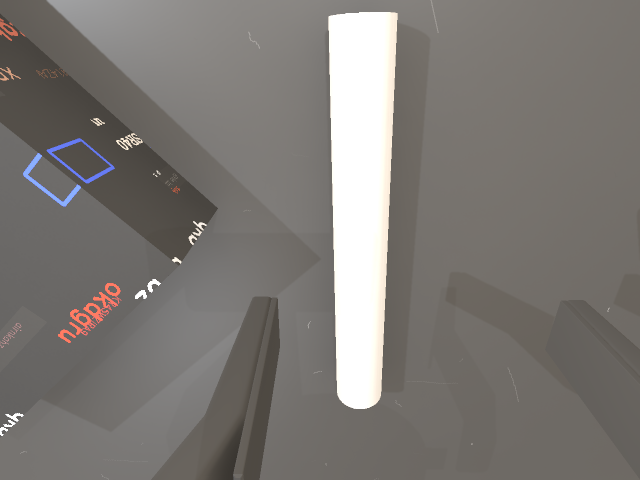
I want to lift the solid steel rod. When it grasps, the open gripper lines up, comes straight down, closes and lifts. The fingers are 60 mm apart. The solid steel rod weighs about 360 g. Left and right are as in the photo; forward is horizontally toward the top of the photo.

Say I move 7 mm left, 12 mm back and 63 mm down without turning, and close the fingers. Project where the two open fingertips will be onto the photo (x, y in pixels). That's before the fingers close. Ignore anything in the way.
[280, 243] and [439, 245]

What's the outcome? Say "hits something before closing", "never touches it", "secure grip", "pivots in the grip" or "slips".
secure grip

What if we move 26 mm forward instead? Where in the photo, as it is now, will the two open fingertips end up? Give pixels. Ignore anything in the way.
[273, 213] and [586, 216]

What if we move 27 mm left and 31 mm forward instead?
[131, 188] and [450, 191]
